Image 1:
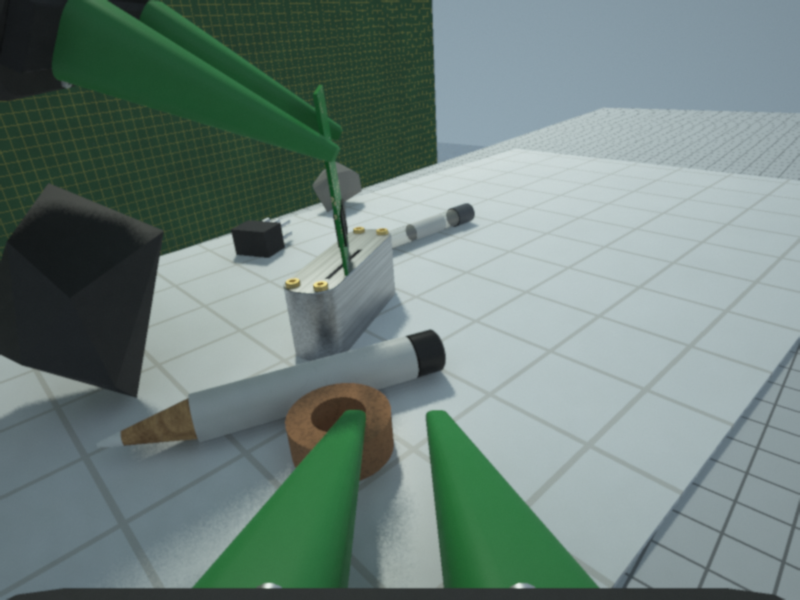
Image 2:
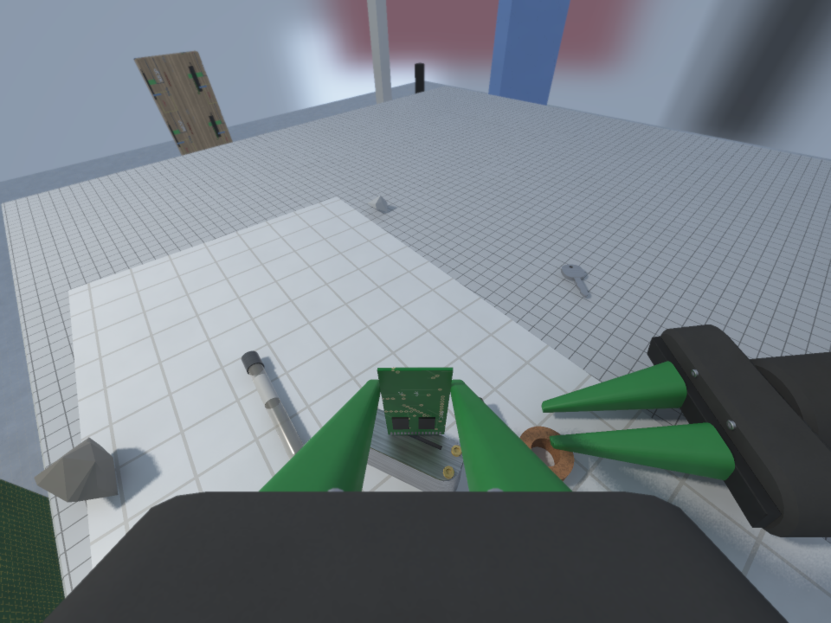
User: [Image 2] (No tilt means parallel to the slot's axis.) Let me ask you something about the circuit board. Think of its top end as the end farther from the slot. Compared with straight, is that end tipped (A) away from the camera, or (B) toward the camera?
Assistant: B
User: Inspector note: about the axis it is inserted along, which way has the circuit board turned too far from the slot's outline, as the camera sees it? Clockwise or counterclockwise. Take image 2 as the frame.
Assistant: counterclockwise
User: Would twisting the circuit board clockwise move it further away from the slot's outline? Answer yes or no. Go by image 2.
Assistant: No
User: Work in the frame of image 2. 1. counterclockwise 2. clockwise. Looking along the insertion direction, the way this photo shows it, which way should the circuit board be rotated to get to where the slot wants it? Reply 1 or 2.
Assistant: 2
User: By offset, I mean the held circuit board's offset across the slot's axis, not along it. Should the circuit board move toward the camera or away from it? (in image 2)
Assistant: toward
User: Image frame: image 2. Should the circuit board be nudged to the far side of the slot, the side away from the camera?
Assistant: No
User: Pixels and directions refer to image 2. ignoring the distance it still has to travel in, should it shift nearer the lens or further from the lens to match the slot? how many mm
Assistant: nearer the lens, 1 mm
